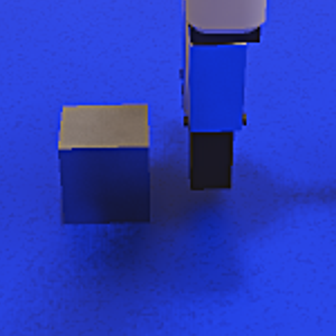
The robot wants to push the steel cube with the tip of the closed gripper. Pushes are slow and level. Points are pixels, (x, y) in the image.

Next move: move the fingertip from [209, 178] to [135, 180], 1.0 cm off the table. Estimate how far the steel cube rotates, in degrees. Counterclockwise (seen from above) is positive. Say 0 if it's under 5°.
0
